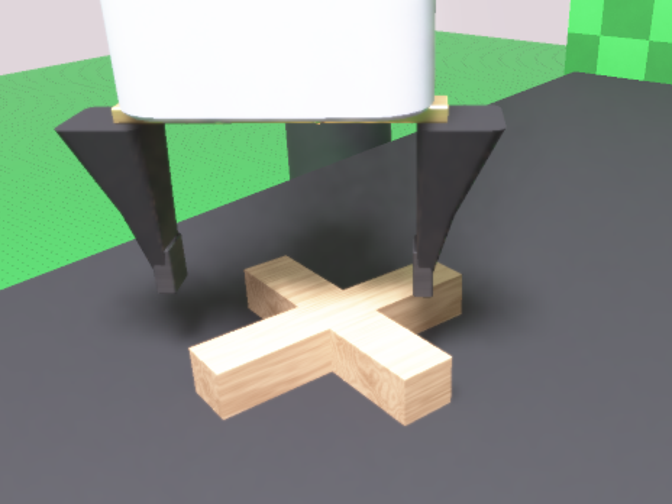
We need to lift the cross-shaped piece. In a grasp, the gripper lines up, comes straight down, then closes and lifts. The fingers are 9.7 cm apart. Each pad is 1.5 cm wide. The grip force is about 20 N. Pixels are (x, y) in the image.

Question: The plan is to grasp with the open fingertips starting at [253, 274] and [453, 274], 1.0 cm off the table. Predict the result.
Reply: A finger catches its edge, and pushes it aside.
